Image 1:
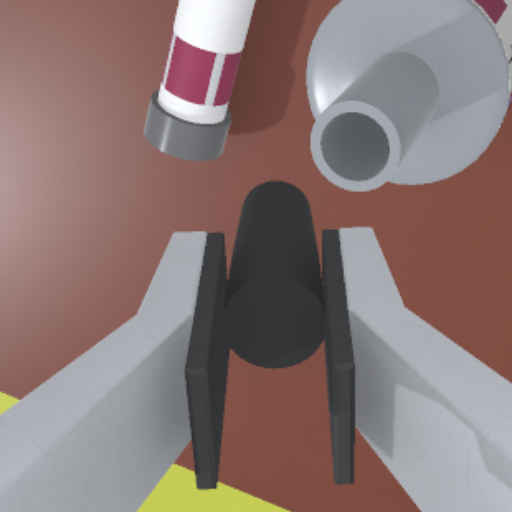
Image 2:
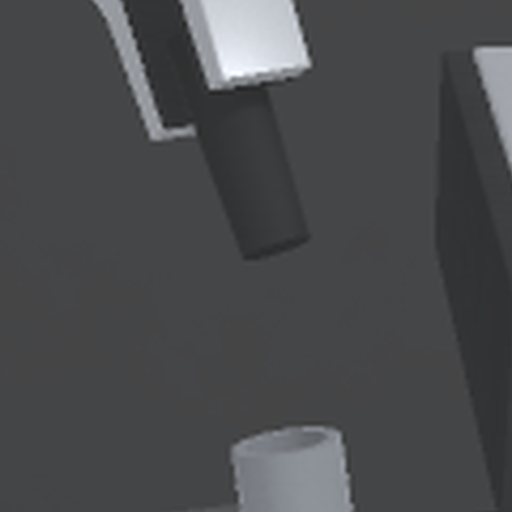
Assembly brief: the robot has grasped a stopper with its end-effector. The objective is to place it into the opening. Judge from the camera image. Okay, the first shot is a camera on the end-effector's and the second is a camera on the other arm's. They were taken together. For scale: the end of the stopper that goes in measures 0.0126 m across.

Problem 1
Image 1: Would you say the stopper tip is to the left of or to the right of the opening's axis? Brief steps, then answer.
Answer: Leading end at [276, 213], opening at [354, 147]
Gap along the axis ≈ 31.0 mm
Pushed straight in, it lands at [331, 149]
Its miss has a component of 23.2 px to the left
Scale that way ≈ 5.21 px/mm
Offset = 23.2 / 5.21 = 4.5 mm
Final answer: left

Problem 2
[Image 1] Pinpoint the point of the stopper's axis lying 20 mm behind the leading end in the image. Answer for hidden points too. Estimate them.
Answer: [275, 269]

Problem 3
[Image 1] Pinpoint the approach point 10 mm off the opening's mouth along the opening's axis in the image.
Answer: [339, 165]

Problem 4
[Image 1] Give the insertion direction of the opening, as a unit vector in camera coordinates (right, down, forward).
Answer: [0.28, -0.49, 0.83]

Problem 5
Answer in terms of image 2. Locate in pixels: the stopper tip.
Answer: [276, 248]

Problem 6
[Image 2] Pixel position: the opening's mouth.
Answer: [286, 442]

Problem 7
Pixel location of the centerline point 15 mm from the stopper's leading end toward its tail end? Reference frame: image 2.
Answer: [246, 157]

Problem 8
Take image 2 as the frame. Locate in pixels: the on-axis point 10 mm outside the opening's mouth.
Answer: [276, 380]

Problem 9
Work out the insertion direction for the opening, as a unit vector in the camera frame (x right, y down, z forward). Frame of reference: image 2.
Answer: [0.15, 0.98, 0.13]

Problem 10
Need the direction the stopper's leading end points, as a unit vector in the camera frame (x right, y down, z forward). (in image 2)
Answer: [0.31, 0.94, -0.15]

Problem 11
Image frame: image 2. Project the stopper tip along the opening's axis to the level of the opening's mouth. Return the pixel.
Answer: [306, 444]

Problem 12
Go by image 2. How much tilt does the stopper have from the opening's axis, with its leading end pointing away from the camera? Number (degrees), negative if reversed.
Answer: -17

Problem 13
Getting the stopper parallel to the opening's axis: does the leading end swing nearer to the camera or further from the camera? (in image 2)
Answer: further
